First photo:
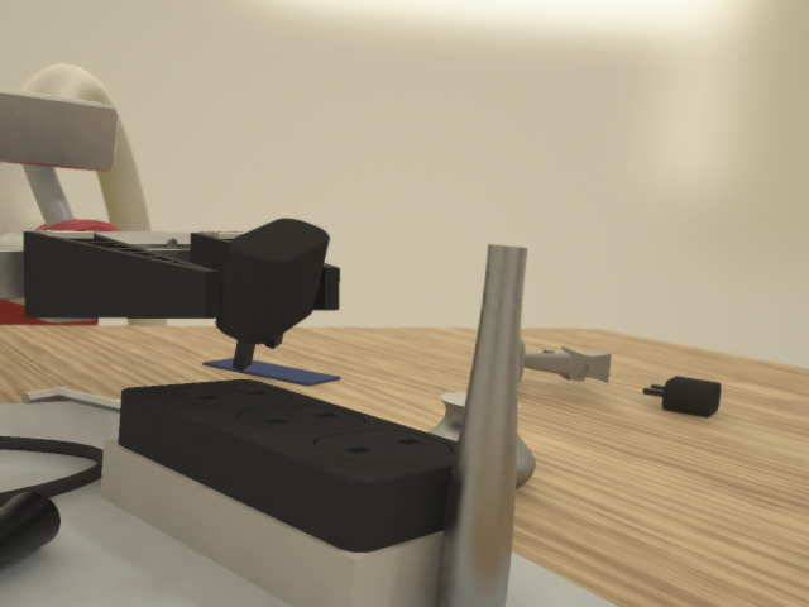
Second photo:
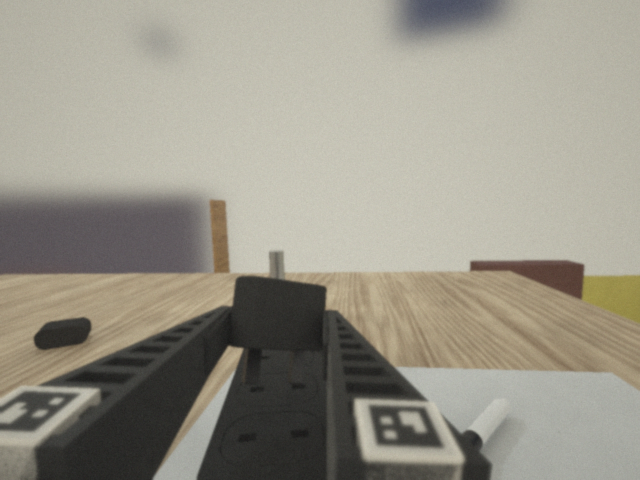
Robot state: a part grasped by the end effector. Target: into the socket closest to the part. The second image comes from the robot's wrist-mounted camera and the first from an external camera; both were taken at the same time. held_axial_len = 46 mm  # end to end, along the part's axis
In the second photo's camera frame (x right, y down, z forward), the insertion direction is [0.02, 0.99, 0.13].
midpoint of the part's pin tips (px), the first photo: (257, 355)
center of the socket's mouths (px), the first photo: (233, 395)
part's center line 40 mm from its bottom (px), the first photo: (279, 254)
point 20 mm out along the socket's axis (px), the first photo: (237, 341)
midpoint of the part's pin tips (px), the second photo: (273, 383)
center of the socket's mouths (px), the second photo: (273, 435)
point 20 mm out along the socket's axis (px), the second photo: (271, 391)
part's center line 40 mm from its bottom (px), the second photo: (281, 295)
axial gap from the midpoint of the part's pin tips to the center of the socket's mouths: 16.9 mm
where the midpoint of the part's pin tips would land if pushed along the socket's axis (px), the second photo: (274, 418)
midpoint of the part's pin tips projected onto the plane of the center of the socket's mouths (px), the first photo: (253, 402)
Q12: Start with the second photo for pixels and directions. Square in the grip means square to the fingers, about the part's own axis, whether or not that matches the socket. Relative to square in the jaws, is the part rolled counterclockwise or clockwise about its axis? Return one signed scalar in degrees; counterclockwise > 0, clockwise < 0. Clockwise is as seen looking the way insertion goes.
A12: 30
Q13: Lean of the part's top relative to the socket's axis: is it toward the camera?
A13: no
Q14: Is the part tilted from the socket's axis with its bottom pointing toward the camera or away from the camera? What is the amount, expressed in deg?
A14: toward, 19°
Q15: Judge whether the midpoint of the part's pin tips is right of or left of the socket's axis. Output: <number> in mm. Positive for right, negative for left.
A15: 0.9
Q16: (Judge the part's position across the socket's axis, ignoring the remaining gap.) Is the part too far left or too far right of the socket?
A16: right
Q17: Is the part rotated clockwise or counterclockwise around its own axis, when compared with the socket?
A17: counterclockwise
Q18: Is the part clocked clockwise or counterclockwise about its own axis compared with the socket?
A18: counterclockwise
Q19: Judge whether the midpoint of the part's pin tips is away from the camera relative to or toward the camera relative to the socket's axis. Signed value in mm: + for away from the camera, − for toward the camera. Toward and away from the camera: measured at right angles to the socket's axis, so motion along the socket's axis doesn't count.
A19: 12.2
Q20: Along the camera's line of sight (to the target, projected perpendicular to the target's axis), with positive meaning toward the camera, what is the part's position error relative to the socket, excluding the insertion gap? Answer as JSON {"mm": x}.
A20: {"mm": -12.2}
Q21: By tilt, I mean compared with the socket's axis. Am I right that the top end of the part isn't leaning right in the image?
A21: No
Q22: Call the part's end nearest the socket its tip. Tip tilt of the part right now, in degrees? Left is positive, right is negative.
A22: +8°
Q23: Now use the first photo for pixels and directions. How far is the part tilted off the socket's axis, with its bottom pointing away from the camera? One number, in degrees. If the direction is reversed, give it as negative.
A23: 20
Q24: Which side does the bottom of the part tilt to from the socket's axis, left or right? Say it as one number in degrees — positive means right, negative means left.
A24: -6
